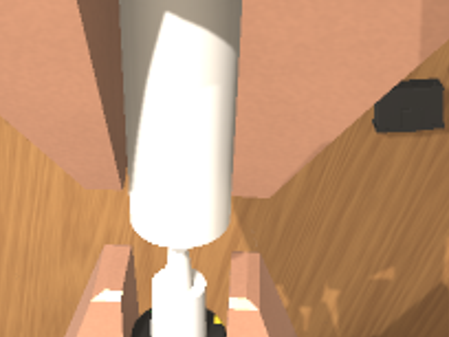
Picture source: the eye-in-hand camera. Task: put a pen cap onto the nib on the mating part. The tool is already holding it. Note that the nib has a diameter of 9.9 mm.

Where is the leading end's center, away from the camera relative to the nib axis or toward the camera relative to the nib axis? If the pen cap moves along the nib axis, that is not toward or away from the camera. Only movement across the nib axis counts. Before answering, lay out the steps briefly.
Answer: Leading end at (180, 217), nib at (178, 246)
Gap along the axis ≈ 10.7 mm
Pushed straight on, it lands at (180, 273)
Its miss has a component of 26.3 px toward the camera
Scale that way ≈ 4.24 px/mm
Offset = 26.3 / 4.24 = 6.2 mm
Final answer: Toward

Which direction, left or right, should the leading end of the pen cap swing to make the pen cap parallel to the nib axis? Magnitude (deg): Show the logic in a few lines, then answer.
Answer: Leading end at (180, 217)
30 mm back along its center line: (180, 21)
If it were straight, that would be at (180, 21)
The difference has a component of 0.2 px right
At about 8.61 px/mm, that's 0.2 / 8.61 = 0.0 mm
Its back end leans asin(0.0 / 30) = 0° that way
Final answer: 0°

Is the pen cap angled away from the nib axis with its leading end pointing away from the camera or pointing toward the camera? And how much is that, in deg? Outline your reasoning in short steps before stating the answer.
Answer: If it were straight, the pen cap would be seen about 52° from end-on
It's seen about 52° from end-on
Its back end leans 52 - 52 = 0°
Final answer: 0°
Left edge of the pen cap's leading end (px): (130, 218)
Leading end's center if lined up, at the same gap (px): (178, 192)
